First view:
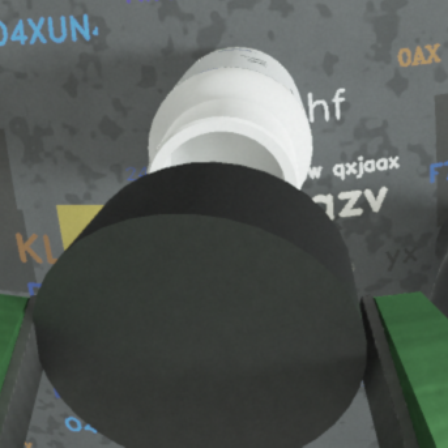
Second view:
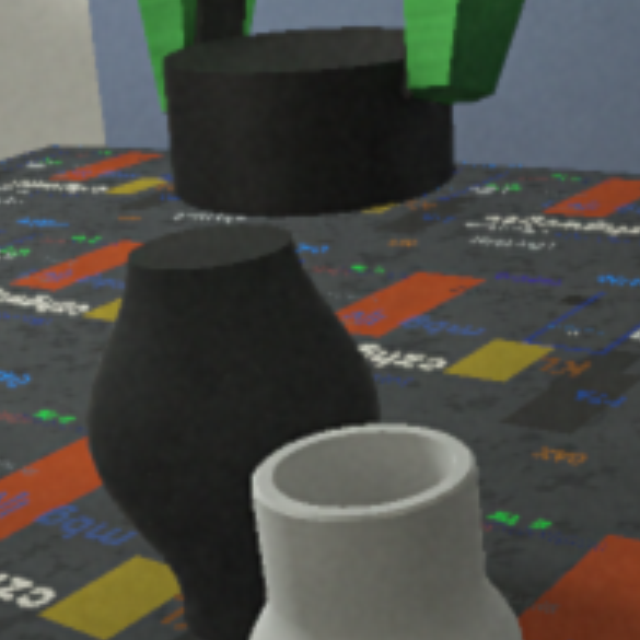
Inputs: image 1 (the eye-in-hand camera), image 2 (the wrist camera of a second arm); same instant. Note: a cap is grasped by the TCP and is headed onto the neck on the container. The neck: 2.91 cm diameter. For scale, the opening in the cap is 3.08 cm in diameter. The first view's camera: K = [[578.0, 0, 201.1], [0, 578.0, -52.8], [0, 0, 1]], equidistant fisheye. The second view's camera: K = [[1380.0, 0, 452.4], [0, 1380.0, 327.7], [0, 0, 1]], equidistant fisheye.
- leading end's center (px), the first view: (213, 285)
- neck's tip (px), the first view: (222, 191)
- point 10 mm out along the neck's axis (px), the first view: (218, 212)
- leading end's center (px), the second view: (314, 179)
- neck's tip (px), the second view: (363, 467)
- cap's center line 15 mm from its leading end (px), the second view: (306, 56)
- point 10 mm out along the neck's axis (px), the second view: (355, 394)
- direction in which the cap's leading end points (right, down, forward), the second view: [0.04, 0.94, 0.35]
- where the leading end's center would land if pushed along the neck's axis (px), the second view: (346, 469)
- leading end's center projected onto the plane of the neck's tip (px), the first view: (230, 183)
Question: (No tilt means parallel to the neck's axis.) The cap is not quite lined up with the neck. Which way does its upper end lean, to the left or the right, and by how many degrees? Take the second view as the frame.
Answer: To the right, 2.0°
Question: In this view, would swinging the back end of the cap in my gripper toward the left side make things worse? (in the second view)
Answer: No
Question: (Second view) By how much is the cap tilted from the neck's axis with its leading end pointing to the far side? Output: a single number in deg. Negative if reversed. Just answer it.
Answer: 2.0
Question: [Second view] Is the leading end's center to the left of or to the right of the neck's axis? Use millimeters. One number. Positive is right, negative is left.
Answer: -2.2
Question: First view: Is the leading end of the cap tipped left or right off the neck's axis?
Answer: right
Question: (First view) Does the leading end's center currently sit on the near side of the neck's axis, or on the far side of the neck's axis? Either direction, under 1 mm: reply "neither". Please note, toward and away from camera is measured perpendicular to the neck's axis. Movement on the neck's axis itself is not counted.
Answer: near side
